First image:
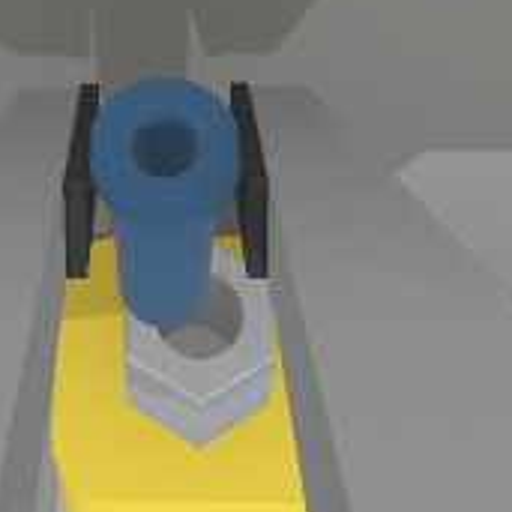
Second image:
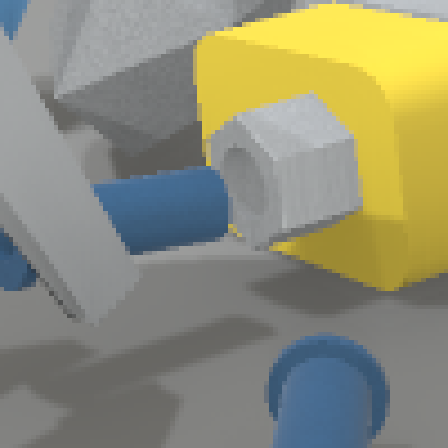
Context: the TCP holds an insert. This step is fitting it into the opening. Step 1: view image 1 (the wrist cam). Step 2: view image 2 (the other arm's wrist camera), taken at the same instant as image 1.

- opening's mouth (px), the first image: x=198, y=312
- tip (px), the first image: x=163, y=279
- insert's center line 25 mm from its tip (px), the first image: x=164, y=172
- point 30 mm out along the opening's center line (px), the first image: x=205, y=160
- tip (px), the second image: x=210, y=203
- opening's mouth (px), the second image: x=244, y=183
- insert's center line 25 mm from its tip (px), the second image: x=38, y=232
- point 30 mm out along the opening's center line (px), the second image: x=46, y=242
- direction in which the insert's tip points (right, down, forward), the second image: [0.90, -0.08, 0.43]
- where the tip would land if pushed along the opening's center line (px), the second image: x=260, y=188
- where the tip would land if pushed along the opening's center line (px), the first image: x=163, y=314

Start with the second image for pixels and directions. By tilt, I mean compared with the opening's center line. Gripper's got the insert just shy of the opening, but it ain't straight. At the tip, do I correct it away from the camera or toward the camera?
Toward

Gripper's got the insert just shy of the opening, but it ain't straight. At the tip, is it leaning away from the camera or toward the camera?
Away

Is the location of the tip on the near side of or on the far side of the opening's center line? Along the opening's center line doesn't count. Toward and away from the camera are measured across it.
near side

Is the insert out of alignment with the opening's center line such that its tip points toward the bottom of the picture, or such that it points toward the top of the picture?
down

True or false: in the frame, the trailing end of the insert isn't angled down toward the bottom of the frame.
True

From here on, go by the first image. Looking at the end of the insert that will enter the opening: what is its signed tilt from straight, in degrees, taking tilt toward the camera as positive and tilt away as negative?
-6°

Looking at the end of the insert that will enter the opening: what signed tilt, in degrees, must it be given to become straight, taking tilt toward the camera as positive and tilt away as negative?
6°
